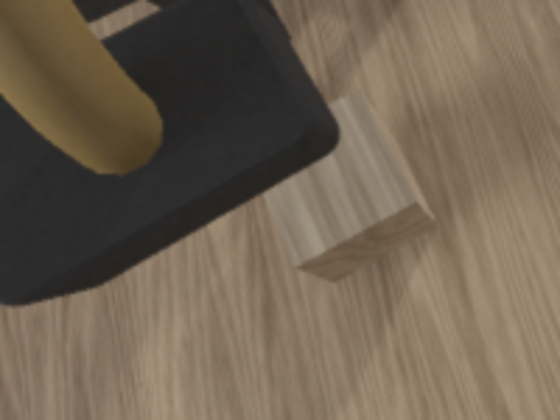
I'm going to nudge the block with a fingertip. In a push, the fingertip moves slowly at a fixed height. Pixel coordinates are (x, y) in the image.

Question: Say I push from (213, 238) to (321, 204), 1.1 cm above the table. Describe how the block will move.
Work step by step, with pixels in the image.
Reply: In the image, it goes mostly right.
The center of mass is at (346, 188). Projected to the push's height, it's at (352, 193).
The push's line passes through the center of mass.
Pushing right, through the center of mass, slides it with almost no turn.
Answer: It slides along with almost no turn.
